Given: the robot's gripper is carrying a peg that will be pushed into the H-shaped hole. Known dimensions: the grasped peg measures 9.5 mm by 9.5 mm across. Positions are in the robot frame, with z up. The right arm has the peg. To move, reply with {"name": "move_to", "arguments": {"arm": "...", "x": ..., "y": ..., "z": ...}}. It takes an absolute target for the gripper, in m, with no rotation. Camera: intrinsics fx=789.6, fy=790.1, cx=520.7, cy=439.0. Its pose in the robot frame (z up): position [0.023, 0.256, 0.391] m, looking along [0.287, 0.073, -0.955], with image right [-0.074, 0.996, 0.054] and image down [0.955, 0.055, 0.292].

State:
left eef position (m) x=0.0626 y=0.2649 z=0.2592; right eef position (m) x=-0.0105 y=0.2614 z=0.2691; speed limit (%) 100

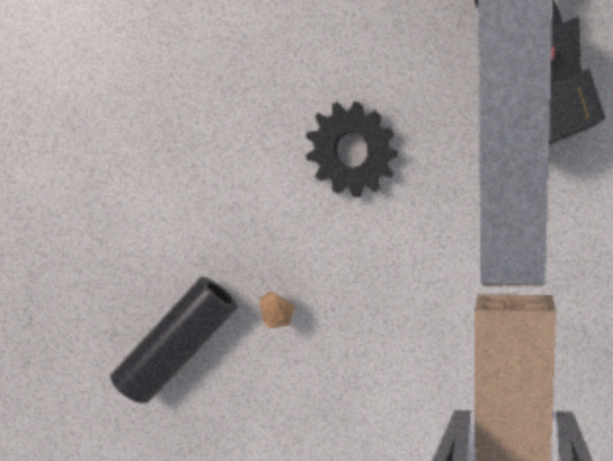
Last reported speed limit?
100%
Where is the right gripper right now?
x=-0.0105 y=0.2614 z=0.2691
